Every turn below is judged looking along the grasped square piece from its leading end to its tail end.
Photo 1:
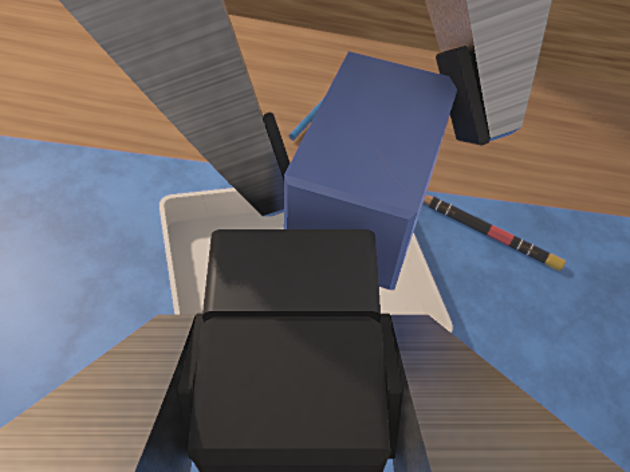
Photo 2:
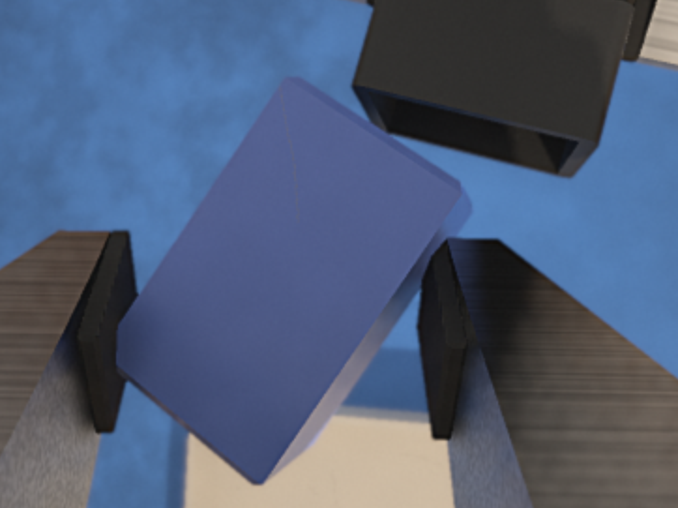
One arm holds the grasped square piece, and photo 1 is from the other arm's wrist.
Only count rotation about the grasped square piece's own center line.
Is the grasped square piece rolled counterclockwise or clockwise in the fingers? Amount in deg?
Clockwise, 17°
